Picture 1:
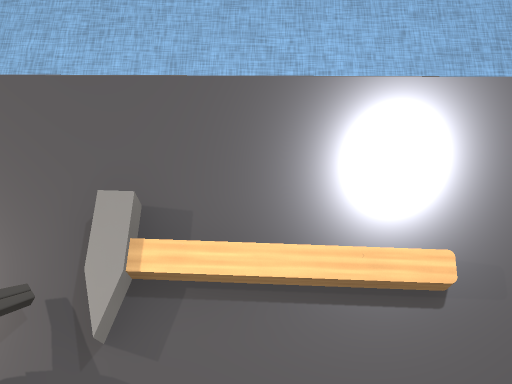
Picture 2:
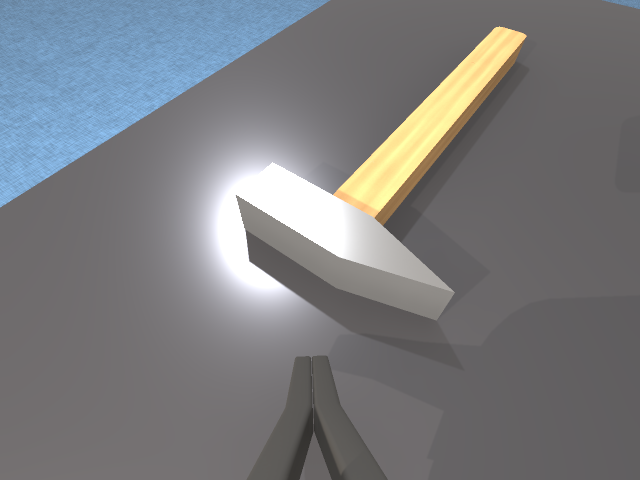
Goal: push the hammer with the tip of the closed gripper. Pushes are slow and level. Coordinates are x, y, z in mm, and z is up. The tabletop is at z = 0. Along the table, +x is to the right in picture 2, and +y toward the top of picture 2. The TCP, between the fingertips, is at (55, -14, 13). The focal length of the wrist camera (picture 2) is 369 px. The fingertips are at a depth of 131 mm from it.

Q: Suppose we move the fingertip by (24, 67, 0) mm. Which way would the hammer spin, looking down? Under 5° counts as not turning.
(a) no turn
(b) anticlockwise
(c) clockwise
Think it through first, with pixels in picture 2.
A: The push goes from (311, 369) to (364, 222).
In picture 2, it goes mostly up.
The center of mass is at (343, 215).
The push's line passes right of the center of mass.
Pushing up, right of the center of mass, turns it counterclockwise.
Answer: b
